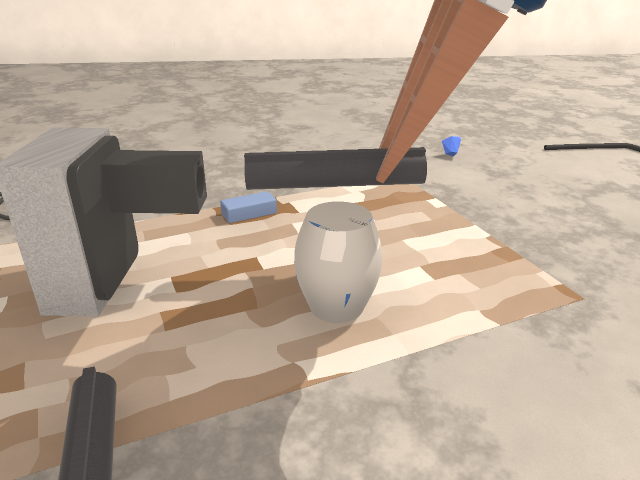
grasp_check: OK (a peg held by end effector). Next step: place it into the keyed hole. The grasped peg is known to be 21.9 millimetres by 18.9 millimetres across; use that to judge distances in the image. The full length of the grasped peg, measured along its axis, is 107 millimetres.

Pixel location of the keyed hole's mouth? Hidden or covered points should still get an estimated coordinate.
(200, 182)
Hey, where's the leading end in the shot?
(246, 174)
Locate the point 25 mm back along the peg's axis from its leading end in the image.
(287, 172)
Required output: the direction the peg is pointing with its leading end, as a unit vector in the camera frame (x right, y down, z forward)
[-1.00, 0.04, -0.04]
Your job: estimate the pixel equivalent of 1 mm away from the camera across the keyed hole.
0.4
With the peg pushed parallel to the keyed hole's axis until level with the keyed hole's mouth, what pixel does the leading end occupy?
(204, 173)
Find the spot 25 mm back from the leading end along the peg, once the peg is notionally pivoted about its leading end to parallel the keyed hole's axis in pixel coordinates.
(287, 174)
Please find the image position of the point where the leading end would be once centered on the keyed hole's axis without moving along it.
(243, 182)
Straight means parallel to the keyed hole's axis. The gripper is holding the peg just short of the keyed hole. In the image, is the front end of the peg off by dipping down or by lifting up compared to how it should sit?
down
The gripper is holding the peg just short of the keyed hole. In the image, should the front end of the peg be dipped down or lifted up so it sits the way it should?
up
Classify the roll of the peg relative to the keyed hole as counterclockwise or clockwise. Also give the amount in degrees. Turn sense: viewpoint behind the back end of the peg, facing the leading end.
0.8 degrees clockwise
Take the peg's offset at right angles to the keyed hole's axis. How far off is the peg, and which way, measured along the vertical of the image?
5 mm toward the top
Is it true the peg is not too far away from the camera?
No
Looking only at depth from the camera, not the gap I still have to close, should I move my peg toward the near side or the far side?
Toward the near side.
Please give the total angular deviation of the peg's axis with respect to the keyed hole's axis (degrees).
4.5
